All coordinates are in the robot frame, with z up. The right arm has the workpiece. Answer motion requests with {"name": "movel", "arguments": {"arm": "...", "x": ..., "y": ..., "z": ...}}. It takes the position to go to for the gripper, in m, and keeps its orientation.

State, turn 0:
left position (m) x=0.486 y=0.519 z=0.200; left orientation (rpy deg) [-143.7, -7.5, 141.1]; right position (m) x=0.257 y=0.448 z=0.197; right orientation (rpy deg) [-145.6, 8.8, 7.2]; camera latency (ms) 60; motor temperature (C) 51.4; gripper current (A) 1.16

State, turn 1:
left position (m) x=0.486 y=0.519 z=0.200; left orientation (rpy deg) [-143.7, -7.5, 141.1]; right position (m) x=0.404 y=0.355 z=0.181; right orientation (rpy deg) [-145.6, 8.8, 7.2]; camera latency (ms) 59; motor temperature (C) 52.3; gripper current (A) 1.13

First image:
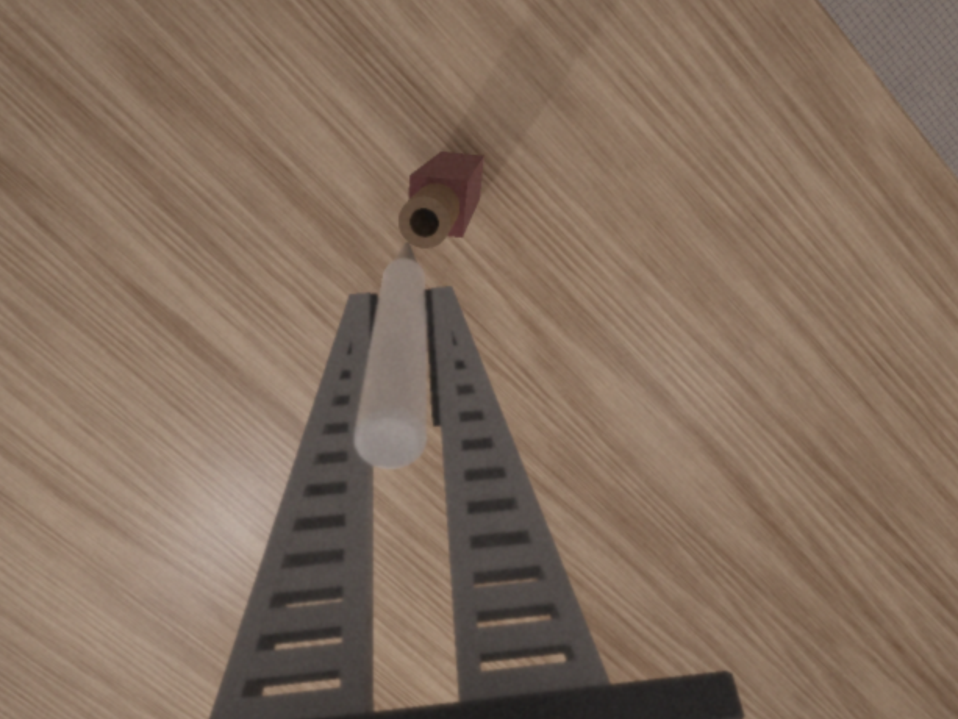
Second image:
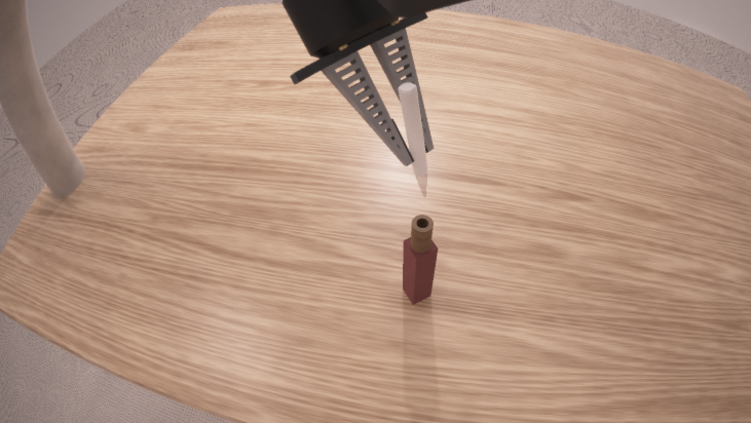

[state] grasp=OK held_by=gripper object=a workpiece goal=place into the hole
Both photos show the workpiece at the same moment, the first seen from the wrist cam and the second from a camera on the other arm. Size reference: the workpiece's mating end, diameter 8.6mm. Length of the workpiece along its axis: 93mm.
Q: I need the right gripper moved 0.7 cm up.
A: {"name": "movel", "arguments": {"arm": "right", "x": 0.404, "y": 0.355, "z": 0.188}}
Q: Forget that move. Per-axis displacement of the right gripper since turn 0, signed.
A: x=0.147 y=-0.093 z=-0.016
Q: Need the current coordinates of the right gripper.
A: x=0.404 y=0.355 z=0.181
